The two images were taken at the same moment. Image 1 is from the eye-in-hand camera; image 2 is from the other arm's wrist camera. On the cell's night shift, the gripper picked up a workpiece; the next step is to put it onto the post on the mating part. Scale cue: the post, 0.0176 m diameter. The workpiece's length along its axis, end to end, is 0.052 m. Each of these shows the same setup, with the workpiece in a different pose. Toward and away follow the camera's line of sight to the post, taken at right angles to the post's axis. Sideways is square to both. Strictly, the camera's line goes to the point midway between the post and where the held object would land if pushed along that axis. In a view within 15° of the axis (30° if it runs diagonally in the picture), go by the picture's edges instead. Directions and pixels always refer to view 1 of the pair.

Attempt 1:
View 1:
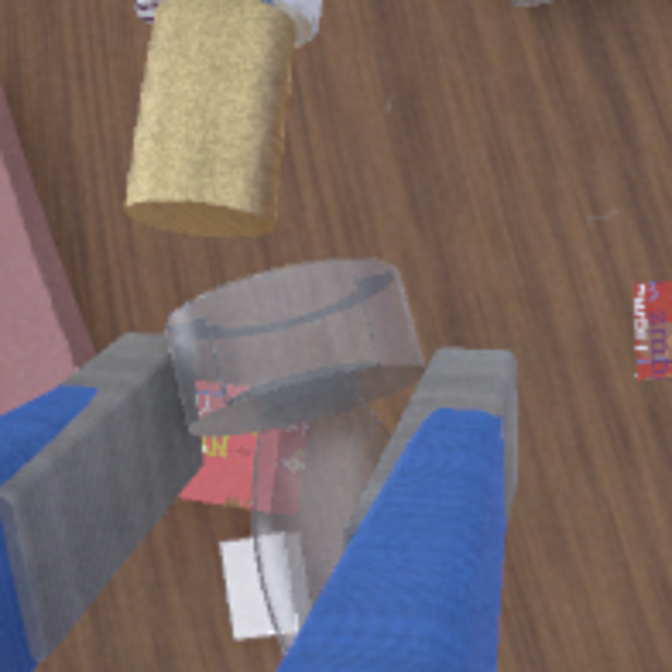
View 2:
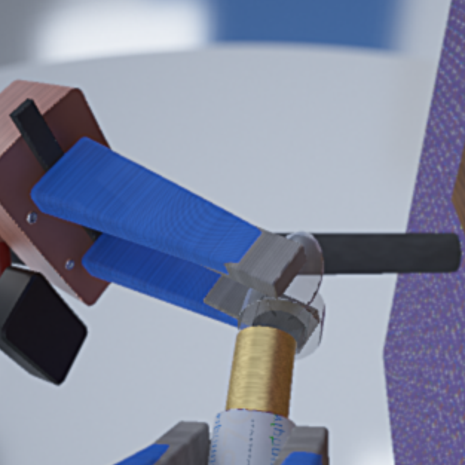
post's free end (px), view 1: [199, 219]
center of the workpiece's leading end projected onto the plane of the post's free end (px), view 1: [289, 223]

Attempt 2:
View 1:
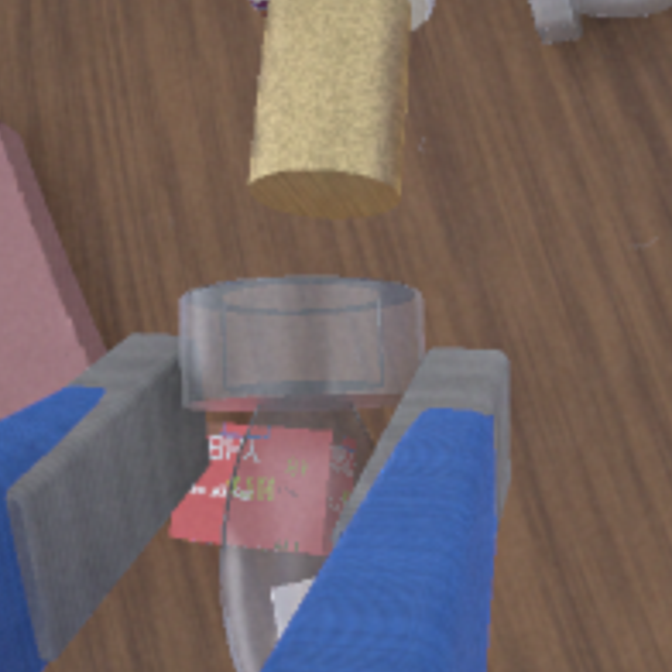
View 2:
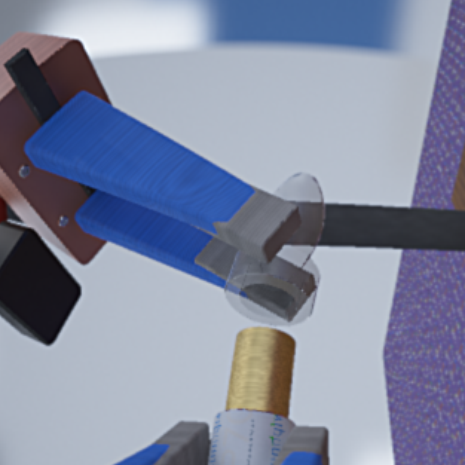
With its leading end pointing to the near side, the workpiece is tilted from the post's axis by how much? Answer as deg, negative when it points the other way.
4
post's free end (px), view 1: [324, 195]
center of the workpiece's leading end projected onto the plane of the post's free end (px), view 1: [307, 193]

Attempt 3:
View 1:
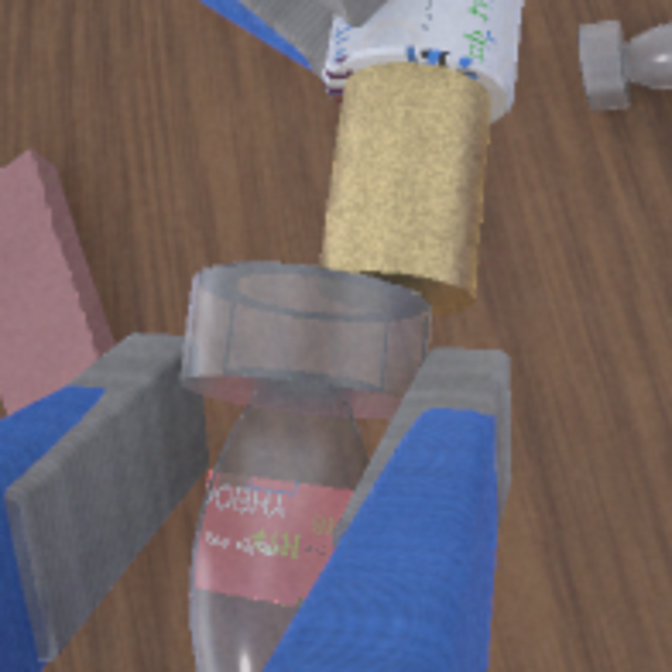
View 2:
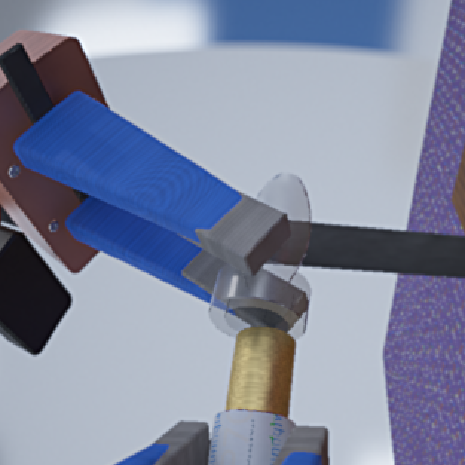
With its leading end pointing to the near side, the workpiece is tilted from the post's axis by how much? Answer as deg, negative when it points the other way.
2
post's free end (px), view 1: [395, 295]
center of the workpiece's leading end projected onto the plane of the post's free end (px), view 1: [313, 289]

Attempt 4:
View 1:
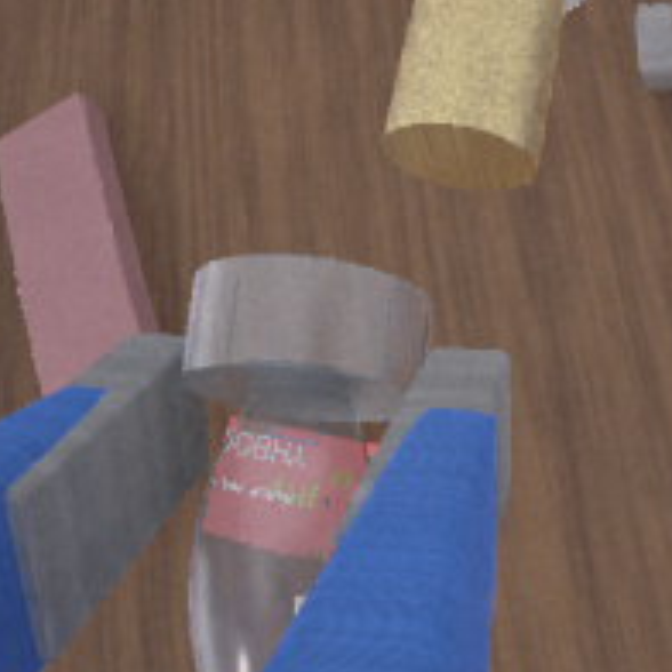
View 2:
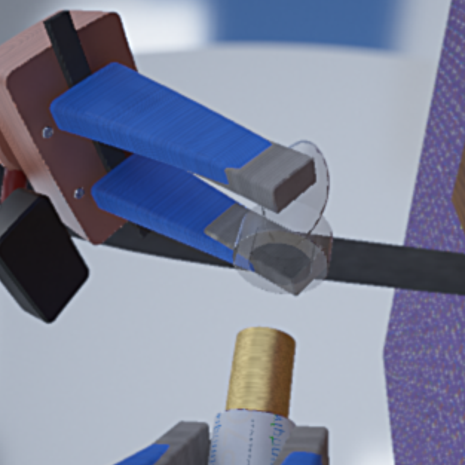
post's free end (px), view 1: [459, 158]
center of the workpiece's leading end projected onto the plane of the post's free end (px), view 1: [341, 163]
